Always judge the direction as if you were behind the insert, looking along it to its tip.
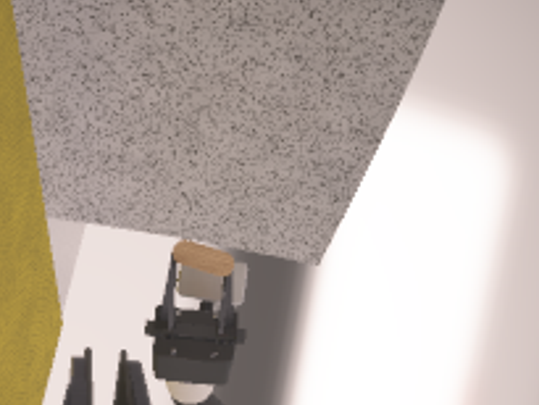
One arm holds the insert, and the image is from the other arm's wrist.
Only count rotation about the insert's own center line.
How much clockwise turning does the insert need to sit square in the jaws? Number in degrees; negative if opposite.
13
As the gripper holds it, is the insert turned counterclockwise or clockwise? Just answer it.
Counterclockwise
